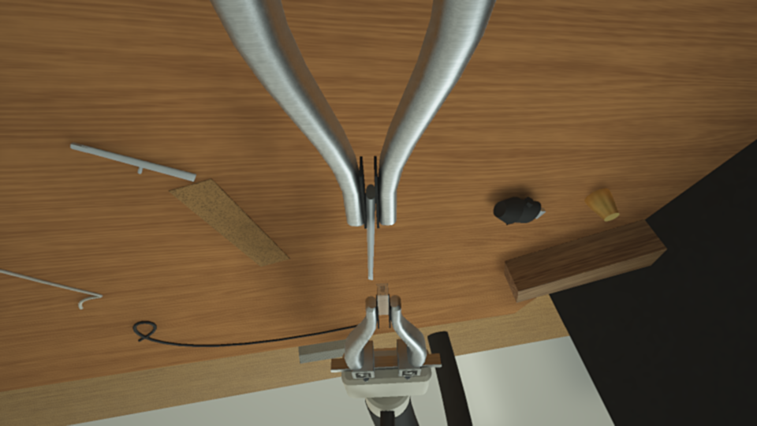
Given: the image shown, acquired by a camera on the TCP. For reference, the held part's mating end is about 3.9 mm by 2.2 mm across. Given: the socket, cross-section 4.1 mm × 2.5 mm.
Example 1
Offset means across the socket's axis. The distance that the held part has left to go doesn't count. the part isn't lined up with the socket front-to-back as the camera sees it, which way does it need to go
back, away from the camera
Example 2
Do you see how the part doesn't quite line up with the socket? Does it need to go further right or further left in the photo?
It needs to go further right.
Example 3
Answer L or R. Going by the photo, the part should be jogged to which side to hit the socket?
R
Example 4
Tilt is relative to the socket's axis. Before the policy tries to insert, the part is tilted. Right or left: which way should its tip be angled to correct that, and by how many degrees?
Right, 3 degrees
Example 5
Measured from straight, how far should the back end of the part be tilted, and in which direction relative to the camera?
4°, away from the camera
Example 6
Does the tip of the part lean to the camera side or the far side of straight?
It leans to the far side, by 4°.
